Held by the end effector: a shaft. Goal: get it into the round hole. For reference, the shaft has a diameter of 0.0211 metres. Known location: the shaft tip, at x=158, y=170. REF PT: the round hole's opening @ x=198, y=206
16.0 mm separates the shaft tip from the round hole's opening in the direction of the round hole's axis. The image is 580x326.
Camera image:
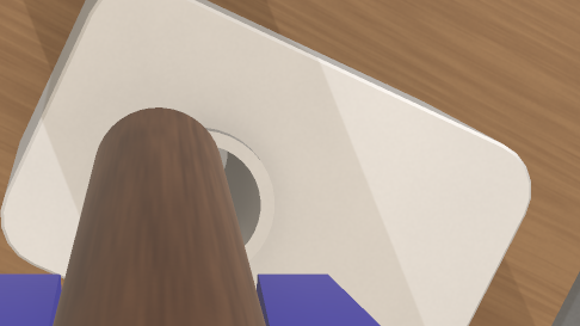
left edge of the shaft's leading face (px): x=94, y=170
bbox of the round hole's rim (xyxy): [135, 144, 260, 267]
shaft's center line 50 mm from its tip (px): x=158, y=273
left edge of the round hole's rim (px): x=135, y=207
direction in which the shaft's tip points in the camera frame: [0.03, -0.12, 0.99]
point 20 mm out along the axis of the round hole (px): x=211, y=239
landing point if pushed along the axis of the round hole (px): x=151, y=149

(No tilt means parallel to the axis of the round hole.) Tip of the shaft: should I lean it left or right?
Left.

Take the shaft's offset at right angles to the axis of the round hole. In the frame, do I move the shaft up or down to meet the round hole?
down

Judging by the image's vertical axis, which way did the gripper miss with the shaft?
Up

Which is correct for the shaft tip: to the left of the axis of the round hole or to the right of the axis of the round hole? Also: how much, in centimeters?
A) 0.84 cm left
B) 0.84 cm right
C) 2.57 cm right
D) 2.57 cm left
A

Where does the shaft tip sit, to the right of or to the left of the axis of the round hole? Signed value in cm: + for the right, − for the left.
-0.84
